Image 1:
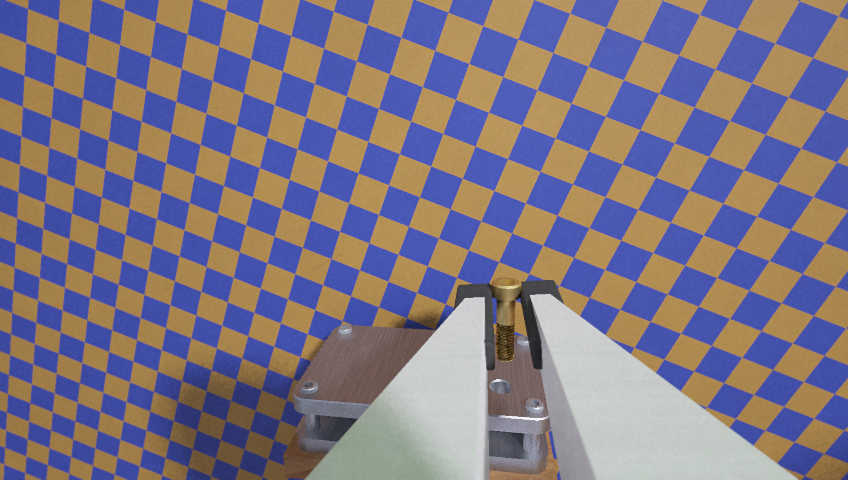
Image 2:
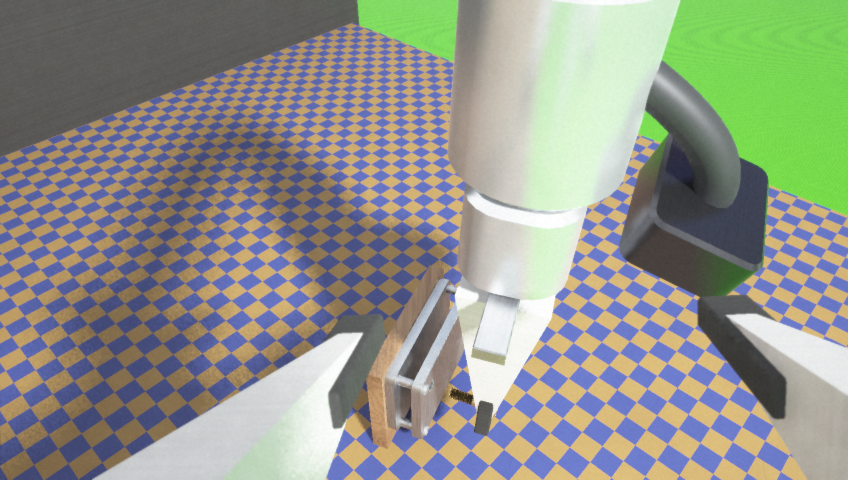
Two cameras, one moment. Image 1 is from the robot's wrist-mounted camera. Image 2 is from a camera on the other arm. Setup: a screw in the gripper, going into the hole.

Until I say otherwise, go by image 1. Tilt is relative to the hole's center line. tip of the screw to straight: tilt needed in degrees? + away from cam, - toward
+2.3°
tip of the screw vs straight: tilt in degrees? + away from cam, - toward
-2.3°
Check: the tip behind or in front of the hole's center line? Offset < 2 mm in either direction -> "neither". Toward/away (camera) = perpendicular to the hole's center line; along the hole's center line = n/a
neither
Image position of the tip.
(504,357)
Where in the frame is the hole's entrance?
(500,386)
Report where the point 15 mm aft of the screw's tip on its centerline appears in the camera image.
(505,315)
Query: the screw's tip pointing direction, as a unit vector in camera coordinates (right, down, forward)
[0.03, 0.97, 0.25]
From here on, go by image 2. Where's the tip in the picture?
(450,392)
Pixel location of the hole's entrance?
(431,385)
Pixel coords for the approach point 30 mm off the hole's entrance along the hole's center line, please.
(484,403)
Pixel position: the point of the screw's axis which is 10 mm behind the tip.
(468,398)
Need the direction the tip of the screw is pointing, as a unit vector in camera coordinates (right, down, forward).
[-0.93, -0.27, 0.24]
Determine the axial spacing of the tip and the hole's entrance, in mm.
11.2
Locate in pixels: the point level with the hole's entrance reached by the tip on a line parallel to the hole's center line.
(431,385)
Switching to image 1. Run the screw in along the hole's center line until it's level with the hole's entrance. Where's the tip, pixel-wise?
(503,387)
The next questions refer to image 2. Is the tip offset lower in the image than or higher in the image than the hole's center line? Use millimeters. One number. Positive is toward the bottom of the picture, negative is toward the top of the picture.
0.4
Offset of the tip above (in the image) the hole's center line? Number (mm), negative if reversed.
-0.4
